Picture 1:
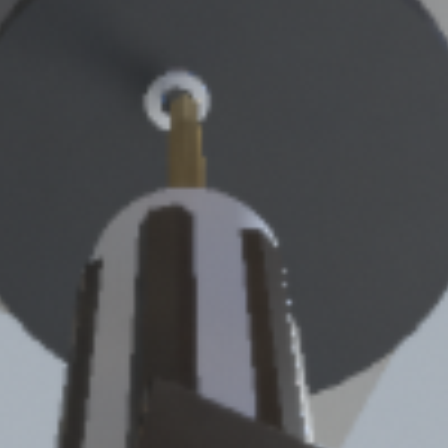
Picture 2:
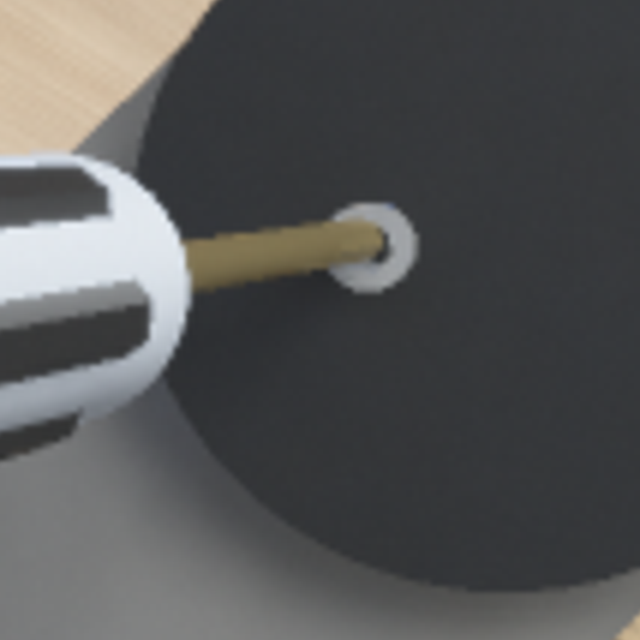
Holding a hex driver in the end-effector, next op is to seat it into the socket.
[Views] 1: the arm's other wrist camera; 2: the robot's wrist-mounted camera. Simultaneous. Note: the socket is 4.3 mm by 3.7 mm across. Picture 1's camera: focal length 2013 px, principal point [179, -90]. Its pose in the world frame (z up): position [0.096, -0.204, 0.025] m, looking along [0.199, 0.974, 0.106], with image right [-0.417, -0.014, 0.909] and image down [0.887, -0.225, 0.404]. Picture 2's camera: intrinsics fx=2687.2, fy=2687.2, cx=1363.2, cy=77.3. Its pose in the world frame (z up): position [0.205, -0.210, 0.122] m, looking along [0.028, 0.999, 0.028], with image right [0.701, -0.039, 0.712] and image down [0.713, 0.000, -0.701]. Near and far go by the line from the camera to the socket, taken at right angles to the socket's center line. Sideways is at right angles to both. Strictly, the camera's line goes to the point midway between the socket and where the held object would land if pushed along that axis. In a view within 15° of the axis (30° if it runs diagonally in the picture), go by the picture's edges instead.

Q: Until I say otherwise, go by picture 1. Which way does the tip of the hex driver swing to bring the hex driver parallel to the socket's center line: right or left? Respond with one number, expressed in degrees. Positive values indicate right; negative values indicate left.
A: 1

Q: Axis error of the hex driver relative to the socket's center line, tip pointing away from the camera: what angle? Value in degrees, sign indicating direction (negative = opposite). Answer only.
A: 7

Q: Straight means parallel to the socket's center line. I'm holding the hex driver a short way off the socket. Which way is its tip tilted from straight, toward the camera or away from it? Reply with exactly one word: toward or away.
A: away

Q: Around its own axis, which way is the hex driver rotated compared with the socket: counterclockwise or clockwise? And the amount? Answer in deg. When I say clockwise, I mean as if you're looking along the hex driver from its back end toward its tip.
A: Hard to tell from this view: probably between 23 degrees clockwise and 10 degrees counterclockwise. A closer look or another angle would help.

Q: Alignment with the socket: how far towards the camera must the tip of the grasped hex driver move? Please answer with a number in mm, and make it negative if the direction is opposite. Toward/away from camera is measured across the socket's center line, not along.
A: -0.2
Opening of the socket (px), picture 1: [176, 102]
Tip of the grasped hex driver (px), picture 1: [185, 109]
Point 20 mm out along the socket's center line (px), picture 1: [172, 175]
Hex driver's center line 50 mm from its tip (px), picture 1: [186, 266]
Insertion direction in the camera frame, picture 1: [0.02, -0.30, 0.95]
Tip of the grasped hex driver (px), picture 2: [363, 239]
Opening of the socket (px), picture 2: [367, 247]
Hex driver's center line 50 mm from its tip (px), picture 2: [77, 285]
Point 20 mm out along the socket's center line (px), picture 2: [297, 279]
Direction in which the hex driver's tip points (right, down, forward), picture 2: [0.00, 0.00, 1.00]
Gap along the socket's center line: 2.1 mm
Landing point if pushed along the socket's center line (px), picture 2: [370, 236]
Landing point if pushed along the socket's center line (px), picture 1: [185, 101]

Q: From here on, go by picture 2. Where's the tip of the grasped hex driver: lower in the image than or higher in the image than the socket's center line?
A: Higher

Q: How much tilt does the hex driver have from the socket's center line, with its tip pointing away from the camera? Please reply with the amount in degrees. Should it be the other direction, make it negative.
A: -4

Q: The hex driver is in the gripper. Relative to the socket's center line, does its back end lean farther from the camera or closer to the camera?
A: Farther

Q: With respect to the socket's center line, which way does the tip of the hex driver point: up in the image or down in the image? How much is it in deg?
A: Down, 6 degrees
